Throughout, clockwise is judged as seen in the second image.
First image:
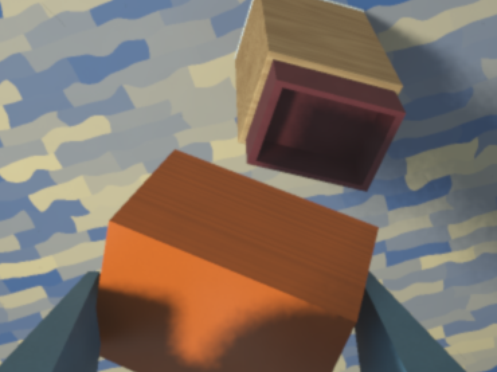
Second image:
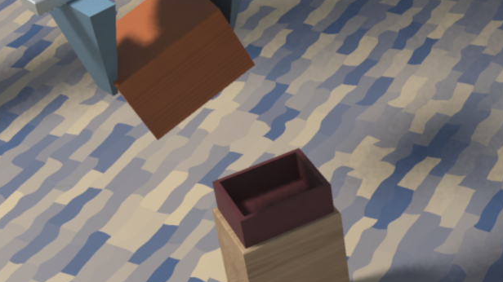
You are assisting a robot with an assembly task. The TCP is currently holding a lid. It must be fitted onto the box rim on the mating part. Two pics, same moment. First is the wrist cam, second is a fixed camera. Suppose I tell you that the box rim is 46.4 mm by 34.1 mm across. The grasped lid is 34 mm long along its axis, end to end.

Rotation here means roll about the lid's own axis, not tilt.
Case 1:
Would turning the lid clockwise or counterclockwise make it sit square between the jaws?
Counterclockwise
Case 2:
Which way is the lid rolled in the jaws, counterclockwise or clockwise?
Clockwise
